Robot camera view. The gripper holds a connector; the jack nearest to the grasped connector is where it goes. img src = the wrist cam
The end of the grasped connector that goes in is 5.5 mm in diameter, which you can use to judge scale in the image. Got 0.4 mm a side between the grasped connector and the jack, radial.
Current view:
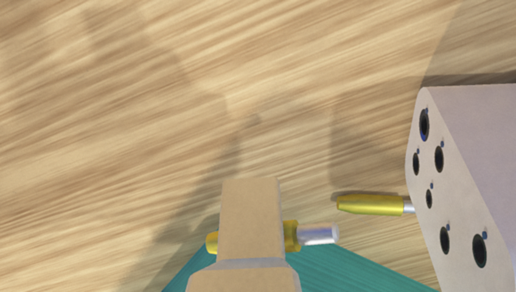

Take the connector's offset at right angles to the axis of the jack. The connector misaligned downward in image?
No

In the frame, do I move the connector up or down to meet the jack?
down

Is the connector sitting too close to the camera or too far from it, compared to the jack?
Too far

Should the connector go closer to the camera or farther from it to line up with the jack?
Closer

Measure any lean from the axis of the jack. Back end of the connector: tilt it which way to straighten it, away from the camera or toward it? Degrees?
Toward the camera, 19°

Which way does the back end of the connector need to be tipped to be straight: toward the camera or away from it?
The back end needs to be tipped toward the camera.

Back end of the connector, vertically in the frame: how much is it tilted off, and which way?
3°, down

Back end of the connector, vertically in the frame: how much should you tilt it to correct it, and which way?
3°, up

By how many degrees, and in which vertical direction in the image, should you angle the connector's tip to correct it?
3° down
